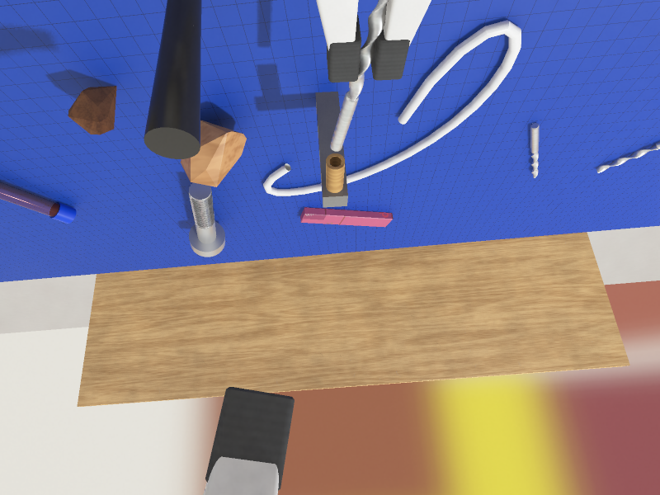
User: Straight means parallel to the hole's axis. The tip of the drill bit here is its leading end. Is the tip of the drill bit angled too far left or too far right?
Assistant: Too far left

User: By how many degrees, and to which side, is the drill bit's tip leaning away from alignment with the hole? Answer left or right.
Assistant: 9.7 degrees, left

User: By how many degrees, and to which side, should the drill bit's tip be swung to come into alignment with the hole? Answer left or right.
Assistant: 9.7 degrees, right
